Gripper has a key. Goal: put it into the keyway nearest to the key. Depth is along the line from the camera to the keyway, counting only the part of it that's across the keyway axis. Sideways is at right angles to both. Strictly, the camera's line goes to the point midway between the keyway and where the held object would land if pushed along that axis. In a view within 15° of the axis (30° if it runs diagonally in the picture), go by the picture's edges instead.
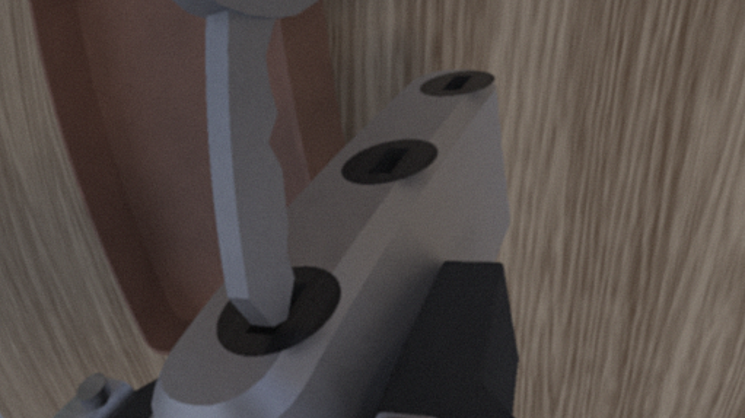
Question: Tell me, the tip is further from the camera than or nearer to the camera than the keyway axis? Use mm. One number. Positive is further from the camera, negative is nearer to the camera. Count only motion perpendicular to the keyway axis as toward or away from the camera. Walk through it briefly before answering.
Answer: Tip at [269, 321], keyway at [277, 308]
Gap along the axis ≈ 1.2 mm
Pushed straight in, it lands at [274, 332]
Its miss has a component of 21.0 px nearer to the camera
Scale that way ≈ 6.45 px/mm
Offset = 21.0 / 6.45 = 3.3 mm
Answer: -3.3

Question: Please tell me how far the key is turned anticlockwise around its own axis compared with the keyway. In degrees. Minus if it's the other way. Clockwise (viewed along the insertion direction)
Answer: -5

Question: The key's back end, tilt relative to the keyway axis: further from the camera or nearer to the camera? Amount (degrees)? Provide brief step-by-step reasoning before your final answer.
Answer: If it were straight, the key would be seen about 57° from end-on
It's seen about 74° from end-on
Its back end leans 74 - 57 = 17° further from the camera, so its tip points nearer to the camera
Answer: further, 17°

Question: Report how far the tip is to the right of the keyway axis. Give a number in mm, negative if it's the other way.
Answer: -1.1

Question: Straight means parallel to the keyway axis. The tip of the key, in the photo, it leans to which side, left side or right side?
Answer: left

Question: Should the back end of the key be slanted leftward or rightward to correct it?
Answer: It should be slanted leftward.

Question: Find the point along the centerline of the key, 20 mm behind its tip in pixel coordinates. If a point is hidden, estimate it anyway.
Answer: [244, 72]

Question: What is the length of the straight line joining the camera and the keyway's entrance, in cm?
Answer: 5.8 cm

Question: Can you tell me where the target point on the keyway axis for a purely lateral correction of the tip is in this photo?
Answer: [272, 297]

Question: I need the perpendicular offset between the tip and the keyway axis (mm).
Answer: 3.4 mm
